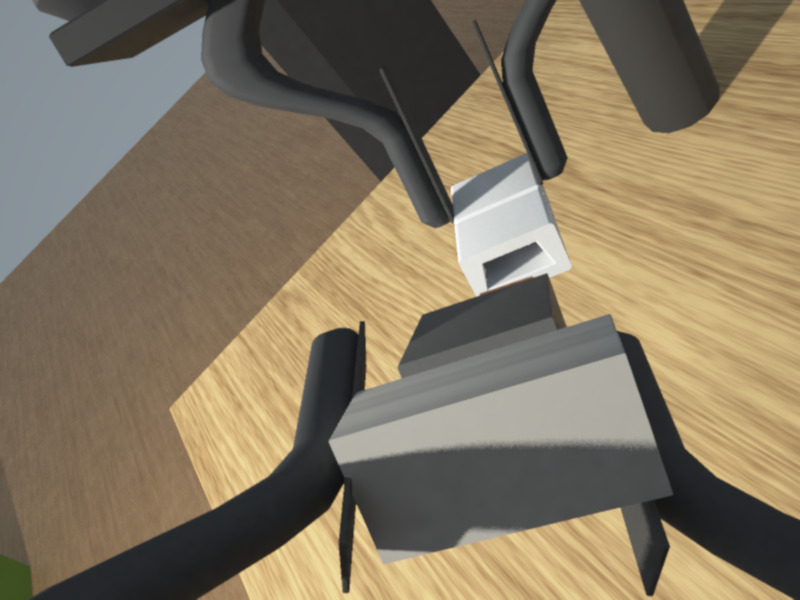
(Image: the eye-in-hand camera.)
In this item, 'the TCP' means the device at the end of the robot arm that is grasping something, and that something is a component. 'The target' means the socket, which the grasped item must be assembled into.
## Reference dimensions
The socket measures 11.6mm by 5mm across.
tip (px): (510, 295)
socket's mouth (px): (515, 265)
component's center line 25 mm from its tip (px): (505, 352)
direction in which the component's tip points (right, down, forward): [0.17, -0.28, 0.95]
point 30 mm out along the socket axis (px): (543, 389)
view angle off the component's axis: 16°
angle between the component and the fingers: 21°
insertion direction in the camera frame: [0.01, -0.57, 0.82]
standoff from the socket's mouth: 10 mm
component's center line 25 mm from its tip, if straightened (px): (533, 411)
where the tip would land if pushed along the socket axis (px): (503, 260)
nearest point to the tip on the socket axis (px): (523, 300)
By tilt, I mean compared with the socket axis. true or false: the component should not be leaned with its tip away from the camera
true
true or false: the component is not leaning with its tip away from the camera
false
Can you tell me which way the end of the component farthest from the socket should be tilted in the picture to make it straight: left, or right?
Right
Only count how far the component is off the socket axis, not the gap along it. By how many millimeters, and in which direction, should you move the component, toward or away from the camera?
1 mm away from the camera
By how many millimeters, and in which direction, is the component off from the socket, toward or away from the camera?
1 mm toward the camera
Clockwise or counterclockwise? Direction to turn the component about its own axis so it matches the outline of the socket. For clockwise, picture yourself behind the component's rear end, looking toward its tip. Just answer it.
counterclockwise
